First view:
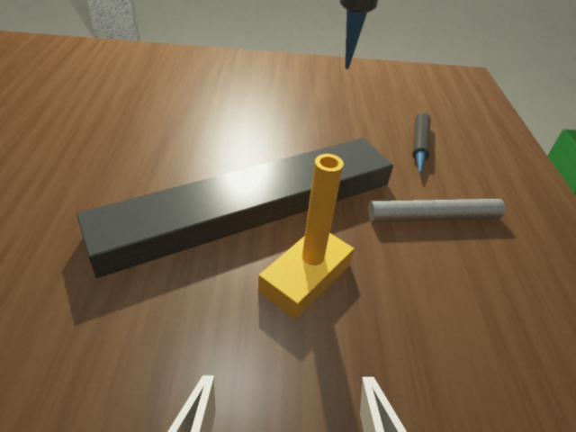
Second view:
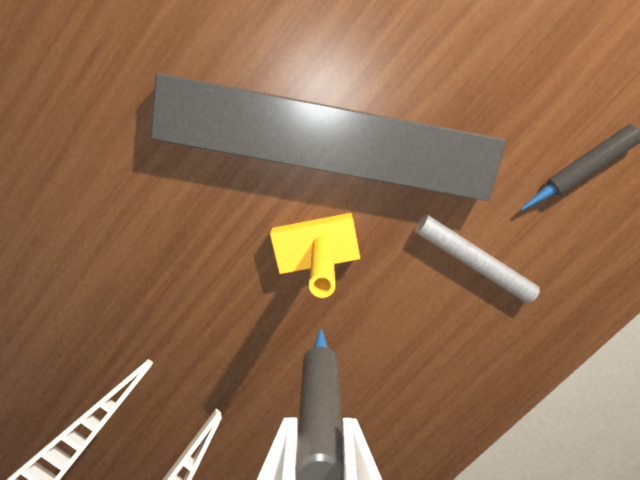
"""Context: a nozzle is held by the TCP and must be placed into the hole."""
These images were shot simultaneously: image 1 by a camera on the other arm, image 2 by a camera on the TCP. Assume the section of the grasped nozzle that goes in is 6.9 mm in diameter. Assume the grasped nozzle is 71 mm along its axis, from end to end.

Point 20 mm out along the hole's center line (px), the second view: [322, 304]
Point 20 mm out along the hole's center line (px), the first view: [336, 120]
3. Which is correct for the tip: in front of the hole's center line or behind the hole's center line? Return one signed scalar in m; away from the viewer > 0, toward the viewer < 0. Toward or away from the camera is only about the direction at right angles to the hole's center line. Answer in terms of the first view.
-0.0012
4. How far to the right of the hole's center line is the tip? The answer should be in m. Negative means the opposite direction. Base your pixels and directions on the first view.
0.0006
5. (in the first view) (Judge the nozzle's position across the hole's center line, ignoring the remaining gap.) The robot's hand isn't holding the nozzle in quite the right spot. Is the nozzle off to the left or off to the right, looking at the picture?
It's off to the right.
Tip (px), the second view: [320, 331]
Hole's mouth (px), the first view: [329, 162]
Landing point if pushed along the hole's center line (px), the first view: [330, 164]
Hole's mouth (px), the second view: [322, 285]
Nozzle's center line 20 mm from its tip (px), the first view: [357, 7]
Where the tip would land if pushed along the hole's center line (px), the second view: [321, 288]
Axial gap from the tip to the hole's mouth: 0.0414 m
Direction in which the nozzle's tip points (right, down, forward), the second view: [0.01, -0.30, 0.96]
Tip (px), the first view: [346, 68]
